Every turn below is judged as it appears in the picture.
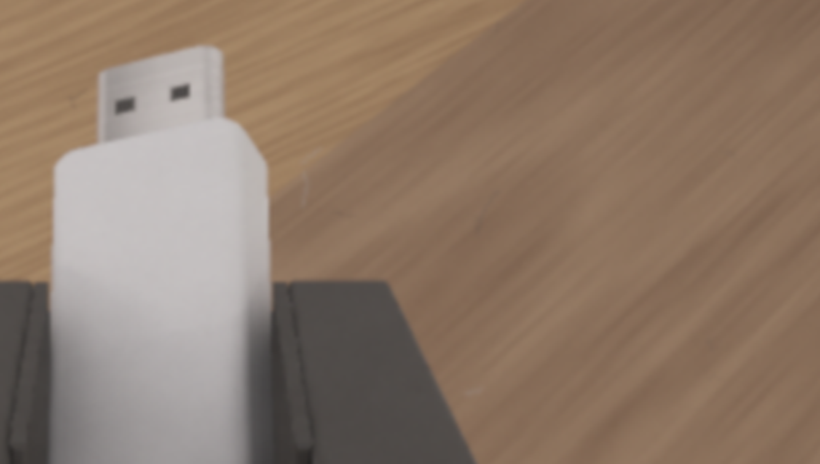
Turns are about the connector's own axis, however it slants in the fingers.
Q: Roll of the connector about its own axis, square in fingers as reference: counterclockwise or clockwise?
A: counterclockwise
